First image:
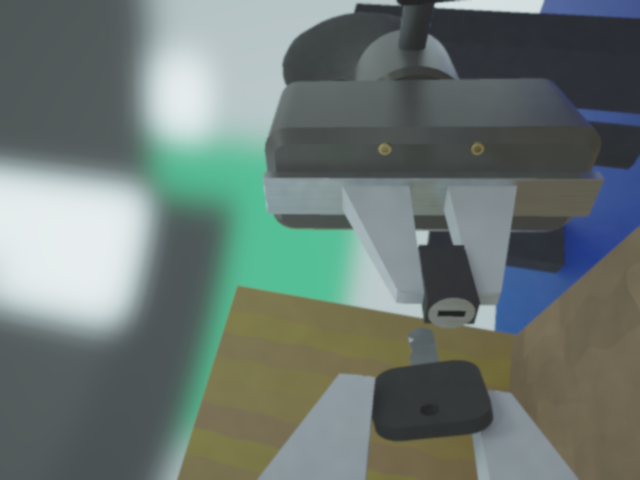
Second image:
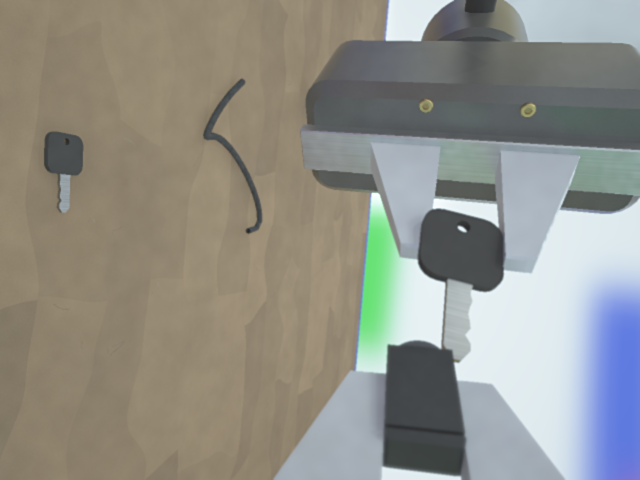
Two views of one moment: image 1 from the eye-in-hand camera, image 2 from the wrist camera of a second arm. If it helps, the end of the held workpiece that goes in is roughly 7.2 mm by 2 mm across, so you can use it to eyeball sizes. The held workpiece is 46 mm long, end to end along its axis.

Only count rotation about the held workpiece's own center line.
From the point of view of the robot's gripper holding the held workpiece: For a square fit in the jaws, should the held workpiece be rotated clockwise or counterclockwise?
Clockwise

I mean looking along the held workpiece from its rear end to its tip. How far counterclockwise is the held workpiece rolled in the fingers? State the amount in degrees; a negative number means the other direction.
+15

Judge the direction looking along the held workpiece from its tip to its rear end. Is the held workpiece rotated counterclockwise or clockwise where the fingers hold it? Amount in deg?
Clockwise, 15°
